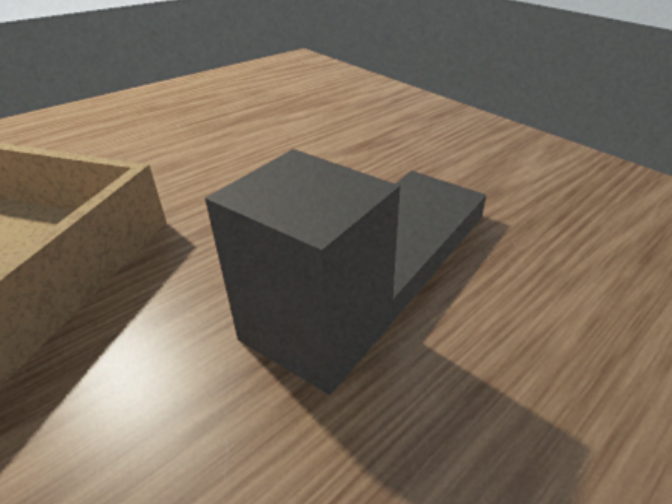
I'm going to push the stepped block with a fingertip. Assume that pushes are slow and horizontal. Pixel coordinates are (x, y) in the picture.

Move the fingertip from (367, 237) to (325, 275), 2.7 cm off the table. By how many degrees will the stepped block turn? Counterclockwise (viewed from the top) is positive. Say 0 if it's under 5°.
0
